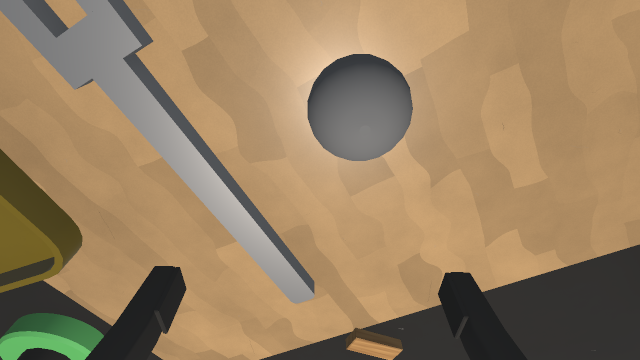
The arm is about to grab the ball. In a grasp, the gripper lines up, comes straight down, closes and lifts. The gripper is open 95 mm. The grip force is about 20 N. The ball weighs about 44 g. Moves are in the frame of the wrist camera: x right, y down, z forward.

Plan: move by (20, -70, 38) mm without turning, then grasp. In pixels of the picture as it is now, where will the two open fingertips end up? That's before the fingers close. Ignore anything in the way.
(257, 110) and (451, 116)

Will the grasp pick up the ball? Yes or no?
Yes

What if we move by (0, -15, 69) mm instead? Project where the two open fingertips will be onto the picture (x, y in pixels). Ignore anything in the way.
(235, 215) and (395, 219)

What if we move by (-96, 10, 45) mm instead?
(33, 269) and (220, 273)
